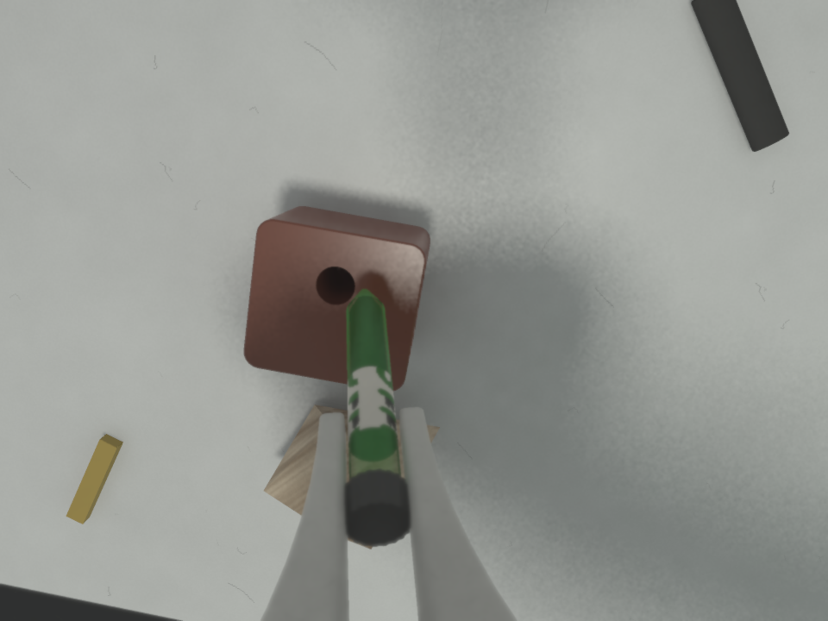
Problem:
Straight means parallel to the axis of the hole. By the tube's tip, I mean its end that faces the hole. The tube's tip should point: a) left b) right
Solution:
b
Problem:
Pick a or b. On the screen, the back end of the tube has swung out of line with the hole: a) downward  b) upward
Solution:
a
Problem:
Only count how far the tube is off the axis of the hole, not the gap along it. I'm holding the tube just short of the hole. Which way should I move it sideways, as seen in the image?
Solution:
Left.
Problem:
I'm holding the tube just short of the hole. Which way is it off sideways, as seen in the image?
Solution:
Right.
